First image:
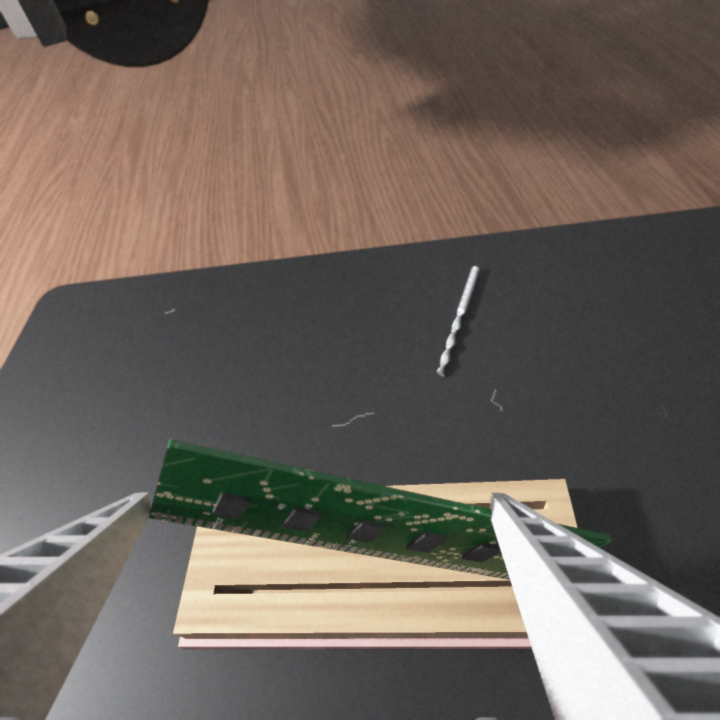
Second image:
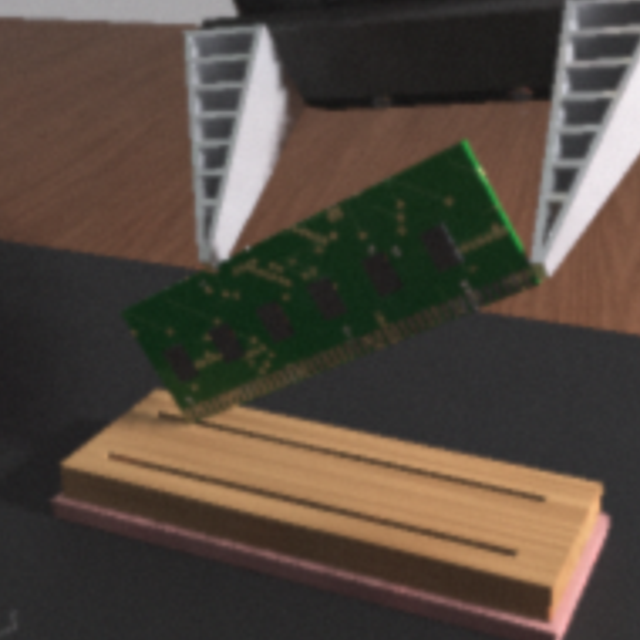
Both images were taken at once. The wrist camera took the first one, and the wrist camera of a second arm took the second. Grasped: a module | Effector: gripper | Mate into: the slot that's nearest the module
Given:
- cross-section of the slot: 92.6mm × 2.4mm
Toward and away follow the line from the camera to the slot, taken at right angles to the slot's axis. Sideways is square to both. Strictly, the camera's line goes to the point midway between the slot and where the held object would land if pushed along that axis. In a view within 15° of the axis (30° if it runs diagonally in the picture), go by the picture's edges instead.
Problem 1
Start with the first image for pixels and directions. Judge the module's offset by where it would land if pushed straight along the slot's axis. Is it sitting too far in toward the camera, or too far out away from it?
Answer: Too far out away from it

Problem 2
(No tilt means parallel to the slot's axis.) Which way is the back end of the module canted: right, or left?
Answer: It's canted right.

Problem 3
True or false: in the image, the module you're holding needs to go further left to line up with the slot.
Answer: False

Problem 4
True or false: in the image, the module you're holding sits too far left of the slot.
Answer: True

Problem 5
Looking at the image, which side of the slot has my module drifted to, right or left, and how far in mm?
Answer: Left, 2.2 mm
